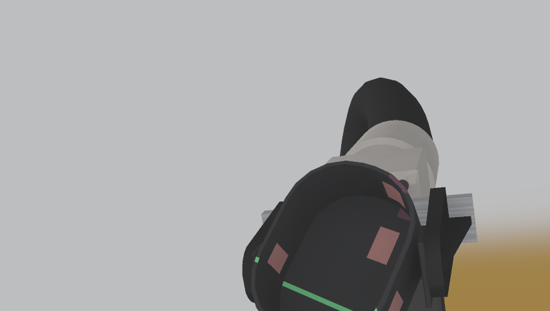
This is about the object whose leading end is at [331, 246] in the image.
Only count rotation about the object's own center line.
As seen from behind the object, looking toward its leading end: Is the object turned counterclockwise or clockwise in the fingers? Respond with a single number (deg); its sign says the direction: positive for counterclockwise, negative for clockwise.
24
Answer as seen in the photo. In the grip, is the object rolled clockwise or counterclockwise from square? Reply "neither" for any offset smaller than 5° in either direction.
clockwise
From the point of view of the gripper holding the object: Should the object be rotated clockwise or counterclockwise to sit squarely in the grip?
clockwise
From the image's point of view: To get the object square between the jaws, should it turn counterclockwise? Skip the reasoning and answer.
yes
